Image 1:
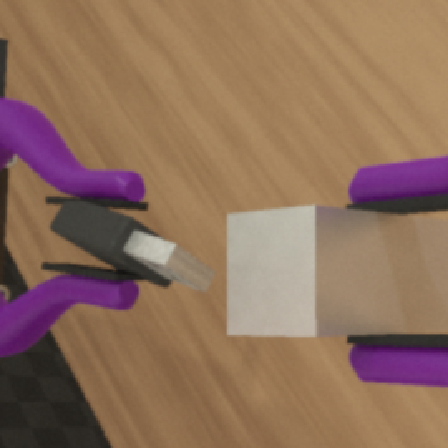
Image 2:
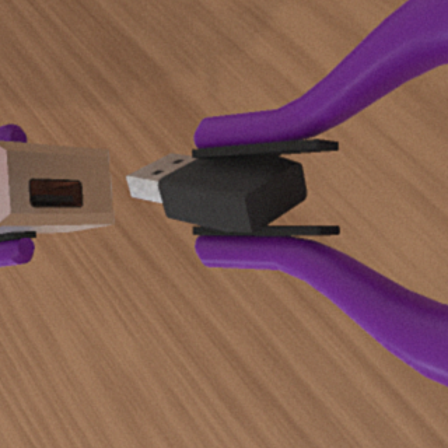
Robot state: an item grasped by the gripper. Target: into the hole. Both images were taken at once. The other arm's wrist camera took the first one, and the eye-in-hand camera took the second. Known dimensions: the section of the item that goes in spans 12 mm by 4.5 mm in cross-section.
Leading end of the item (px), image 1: (191, 269)
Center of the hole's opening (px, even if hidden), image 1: (286, 263)
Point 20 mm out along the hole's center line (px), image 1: (207, 266)
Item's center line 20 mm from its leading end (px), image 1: (124, 244)
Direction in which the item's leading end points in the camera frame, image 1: [0.80, 0.24, -0.55]
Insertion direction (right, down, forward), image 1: [0.79, -0.02, -0.61]
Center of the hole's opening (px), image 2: (56, 193)
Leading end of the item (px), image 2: (151, 174)
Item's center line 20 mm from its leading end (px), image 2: (223, 187)
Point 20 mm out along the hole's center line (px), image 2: (117, 180)
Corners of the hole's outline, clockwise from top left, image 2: (30, 180), (80, 182), (81, 205), (32, 205)
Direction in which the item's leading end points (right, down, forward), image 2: [-0.74, -0.14, 0.66]
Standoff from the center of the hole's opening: 28 mm
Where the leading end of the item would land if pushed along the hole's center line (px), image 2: (65, 193)
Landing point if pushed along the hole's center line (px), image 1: (296, 264)

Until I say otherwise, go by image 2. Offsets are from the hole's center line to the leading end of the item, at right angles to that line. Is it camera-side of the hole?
No.

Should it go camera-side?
Yes.

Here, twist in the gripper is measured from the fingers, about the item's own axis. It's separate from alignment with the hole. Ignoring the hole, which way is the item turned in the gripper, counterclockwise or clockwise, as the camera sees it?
It's turned counterclockwise in the gripper.

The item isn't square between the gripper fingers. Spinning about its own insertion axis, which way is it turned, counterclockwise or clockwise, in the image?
counterclockwise

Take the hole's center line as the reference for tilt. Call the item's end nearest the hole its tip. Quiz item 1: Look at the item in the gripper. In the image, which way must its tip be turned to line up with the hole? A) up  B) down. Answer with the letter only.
B

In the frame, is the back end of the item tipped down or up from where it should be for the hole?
down

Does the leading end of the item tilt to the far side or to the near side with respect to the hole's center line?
Far side

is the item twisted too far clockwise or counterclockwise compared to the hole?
counterclockwise
